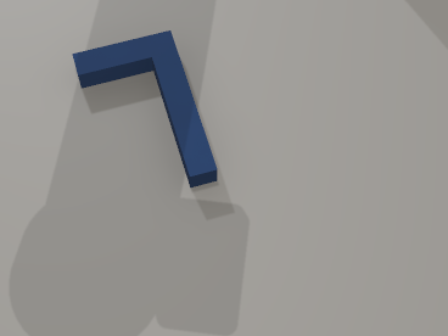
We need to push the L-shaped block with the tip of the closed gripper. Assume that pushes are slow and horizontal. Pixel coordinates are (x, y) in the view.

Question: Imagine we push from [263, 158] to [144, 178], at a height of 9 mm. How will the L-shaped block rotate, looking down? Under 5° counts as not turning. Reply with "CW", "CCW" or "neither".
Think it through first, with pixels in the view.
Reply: In the view, it goes mostly left.
The center of mass is at [158, 92].
The push's line passes below the center of mass.
Pushing left, below the center of mass, turns it clockwise.
Answer: CW
